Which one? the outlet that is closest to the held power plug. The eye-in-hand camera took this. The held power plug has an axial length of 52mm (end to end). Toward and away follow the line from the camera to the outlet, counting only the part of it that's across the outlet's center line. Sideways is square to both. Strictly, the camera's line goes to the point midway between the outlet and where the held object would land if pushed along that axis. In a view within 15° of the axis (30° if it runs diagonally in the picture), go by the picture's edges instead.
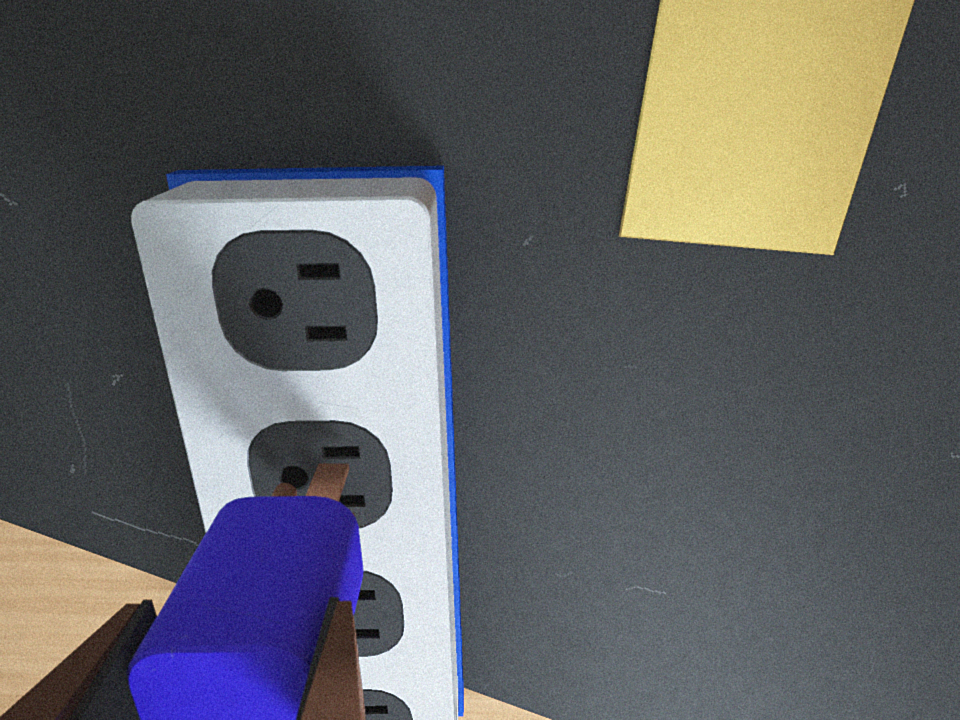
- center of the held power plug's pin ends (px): (313, 490)
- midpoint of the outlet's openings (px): (320, 477)
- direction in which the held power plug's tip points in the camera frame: [0.01, -0.42, 0.91]
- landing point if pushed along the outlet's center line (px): (317, 480)
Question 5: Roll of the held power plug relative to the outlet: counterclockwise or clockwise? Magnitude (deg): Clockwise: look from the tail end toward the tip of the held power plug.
0.0°
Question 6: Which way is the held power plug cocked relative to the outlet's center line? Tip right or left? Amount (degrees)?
0.3° right
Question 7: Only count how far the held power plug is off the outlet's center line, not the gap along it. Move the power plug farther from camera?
No
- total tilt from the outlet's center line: 0.4°
